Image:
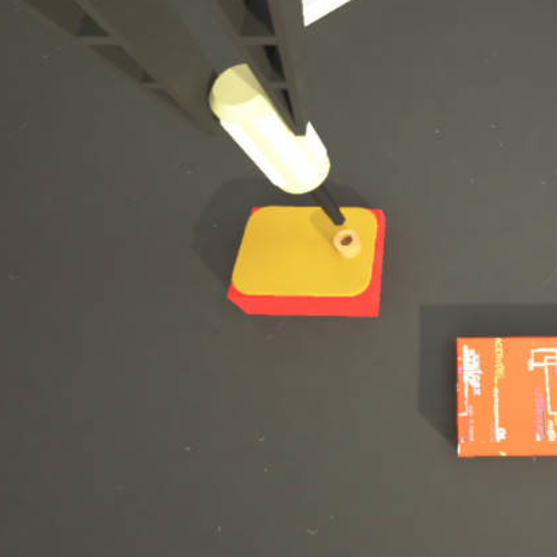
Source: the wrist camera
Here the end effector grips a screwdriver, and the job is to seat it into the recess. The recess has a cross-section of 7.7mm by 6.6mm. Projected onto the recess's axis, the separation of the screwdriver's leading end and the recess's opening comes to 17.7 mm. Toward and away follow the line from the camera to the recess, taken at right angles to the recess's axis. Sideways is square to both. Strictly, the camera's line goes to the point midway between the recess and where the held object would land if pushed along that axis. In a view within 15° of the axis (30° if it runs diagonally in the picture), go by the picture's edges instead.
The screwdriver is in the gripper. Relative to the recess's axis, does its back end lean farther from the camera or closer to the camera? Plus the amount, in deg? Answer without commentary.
closer, 2°
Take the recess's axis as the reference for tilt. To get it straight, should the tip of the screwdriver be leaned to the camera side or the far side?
Lean it 2° to the camera side.
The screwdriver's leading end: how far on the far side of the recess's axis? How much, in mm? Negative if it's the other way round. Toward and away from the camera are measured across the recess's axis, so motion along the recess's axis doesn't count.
1.7
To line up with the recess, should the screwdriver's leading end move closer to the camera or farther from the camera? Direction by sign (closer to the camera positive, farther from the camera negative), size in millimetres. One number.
1.7
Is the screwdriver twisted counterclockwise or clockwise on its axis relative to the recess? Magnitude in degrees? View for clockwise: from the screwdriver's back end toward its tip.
Can't tell exactly from this view: probably between 6° clockwise and 23° counterclockwise. A closer look or another angle would help.
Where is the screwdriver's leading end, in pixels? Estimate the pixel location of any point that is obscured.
[339, 220]
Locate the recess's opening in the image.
[346, 240]
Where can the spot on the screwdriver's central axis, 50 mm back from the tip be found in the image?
[301, 168]
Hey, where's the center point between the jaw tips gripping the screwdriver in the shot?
[261, 114]
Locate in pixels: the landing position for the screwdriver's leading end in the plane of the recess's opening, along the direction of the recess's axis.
[346, 236]
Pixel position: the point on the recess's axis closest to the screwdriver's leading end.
[338, 223]
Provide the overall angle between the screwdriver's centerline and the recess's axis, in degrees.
7°
